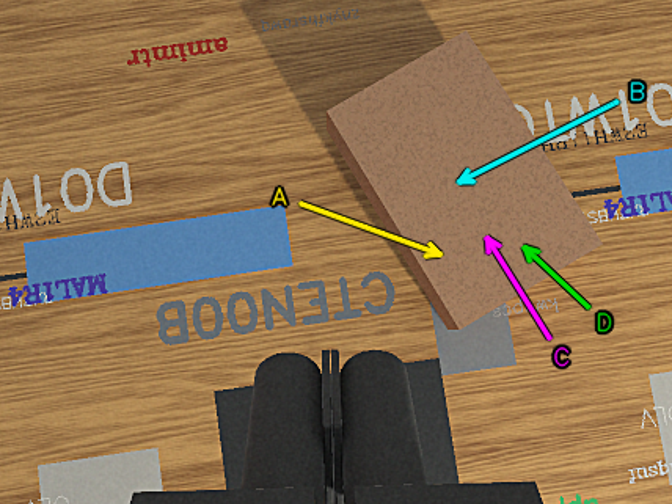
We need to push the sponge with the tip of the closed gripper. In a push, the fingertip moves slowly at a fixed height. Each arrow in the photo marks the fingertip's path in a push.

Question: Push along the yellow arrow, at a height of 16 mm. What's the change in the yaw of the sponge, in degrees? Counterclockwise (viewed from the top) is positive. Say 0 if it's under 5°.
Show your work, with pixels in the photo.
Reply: The push goes from (301, 203) to (439, 254).
In the photo, it goes mostly right.
The center of mass is at (456, 183).
The push's line passes below the center of mass.
Pushing right, below the center of mass, turns it counterclockwise.
Answer: 22
